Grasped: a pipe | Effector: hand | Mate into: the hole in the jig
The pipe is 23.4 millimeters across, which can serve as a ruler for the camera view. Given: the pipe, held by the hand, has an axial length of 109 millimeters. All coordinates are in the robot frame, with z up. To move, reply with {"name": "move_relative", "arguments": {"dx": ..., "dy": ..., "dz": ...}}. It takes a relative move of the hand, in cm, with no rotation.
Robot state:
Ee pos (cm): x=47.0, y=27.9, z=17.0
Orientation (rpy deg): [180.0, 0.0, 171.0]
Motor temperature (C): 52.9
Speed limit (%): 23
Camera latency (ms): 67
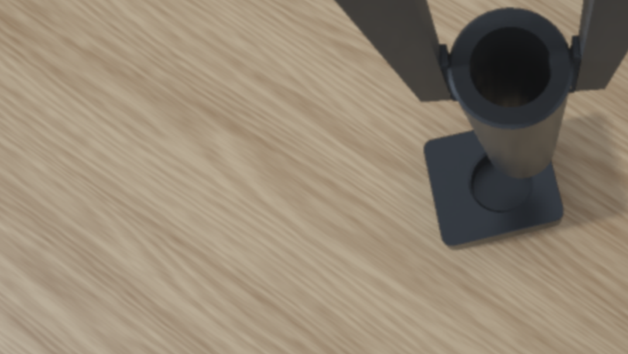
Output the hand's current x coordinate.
47.0
